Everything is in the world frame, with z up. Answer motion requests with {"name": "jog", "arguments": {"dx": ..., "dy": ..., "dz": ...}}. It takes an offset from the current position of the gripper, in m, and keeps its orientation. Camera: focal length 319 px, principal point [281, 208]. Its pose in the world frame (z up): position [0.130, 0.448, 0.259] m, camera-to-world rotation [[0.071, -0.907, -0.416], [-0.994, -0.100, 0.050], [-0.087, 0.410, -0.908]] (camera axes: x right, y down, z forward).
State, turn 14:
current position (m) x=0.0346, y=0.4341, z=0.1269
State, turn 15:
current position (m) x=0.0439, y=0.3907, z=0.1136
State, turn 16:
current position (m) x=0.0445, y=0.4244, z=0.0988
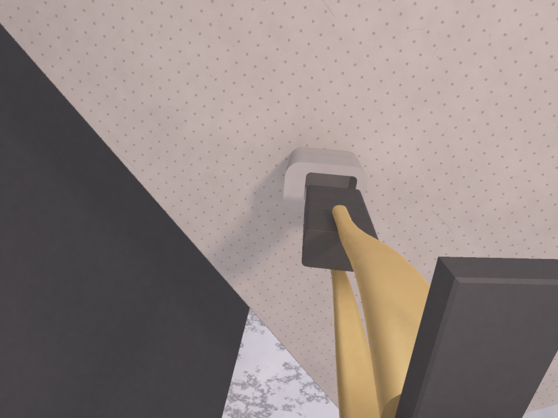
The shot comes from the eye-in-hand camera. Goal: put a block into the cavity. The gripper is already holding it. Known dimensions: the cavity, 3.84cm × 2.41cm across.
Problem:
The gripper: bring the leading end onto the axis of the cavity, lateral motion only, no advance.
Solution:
{"name": "jog", "arguments": {"dx": -0.0003, "dy": 0.0000, "dz": 0.0000}}
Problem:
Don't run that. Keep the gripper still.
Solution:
{"name": "jog", "arguments": {"dx": 0.0000, "dy": 0.0000, "dz": 0.0000}}
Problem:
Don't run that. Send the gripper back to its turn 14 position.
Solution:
{"name": "jog", "arguments": {"dx": -0.0099, "dy": 0.0097, "dz": 0.0281}}
